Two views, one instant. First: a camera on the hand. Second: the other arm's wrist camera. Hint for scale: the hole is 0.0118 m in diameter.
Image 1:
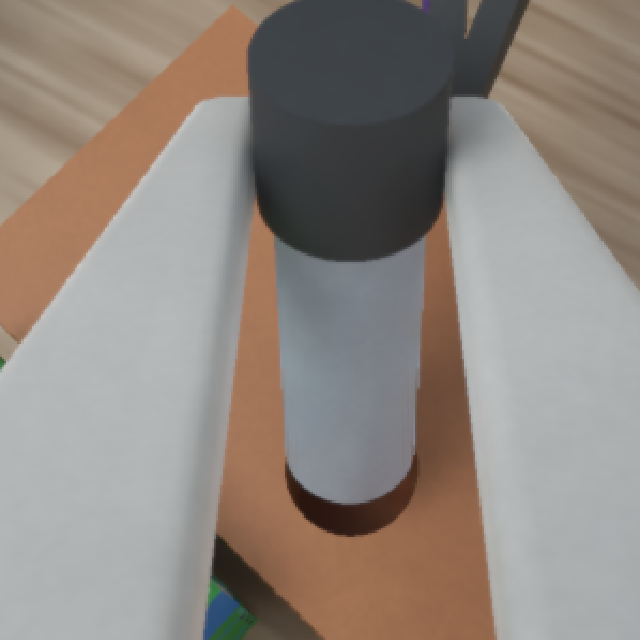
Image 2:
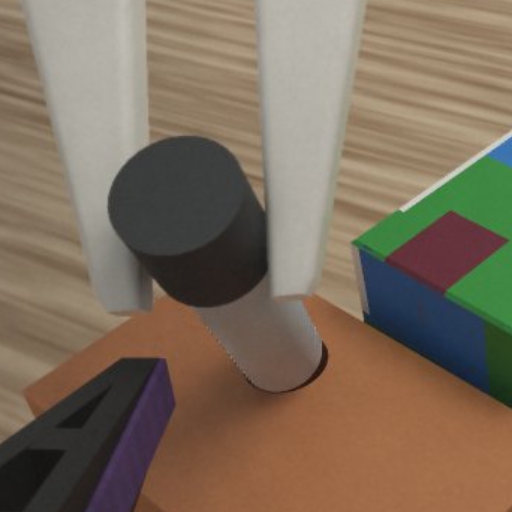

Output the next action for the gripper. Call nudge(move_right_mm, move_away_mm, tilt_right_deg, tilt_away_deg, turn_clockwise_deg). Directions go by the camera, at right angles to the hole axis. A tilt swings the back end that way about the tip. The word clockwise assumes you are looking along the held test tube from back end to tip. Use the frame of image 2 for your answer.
nudge(0.1, 0.9, 8, 23, 0)

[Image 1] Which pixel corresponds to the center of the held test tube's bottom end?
[349, 453]

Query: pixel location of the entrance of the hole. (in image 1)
[351, 467]

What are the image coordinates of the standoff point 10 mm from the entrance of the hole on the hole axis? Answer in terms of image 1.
[348, 447]

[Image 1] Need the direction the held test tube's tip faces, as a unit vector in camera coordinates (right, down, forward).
[-0.01, 0.72, 0.70]

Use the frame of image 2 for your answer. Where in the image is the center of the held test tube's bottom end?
[282, 354]

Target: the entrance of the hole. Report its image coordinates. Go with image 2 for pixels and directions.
[285, 361]

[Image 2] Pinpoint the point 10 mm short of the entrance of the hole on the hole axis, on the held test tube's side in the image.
[272, 308]

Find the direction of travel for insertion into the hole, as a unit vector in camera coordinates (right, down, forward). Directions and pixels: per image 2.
[0.05, 0.78, 0.62]

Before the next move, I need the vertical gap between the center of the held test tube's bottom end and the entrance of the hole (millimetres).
2

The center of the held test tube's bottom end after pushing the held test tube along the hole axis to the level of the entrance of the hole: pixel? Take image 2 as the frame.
[285, 365]

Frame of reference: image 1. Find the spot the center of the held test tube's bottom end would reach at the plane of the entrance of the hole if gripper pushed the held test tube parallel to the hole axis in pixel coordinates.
[350, 457]
